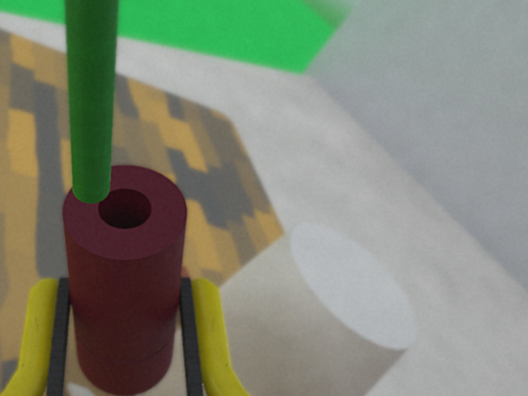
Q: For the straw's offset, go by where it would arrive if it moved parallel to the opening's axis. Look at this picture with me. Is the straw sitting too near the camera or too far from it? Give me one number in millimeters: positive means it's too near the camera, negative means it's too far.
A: +12.1 mm

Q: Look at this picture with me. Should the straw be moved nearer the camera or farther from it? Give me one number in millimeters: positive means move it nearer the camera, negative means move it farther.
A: -12.1 mm

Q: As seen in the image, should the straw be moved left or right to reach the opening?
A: Right

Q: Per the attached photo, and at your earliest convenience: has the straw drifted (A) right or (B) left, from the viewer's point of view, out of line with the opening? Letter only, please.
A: B

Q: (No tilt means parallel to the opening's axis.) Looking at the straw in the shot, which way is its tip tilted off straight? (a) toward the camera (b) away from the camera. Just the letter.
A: b

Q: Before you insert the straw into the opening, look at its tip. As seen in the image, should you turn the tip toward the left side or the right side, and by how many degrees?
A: The right side, 2 degrees

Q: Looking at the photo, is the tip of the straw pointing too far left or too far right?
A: It's pointing too far left.
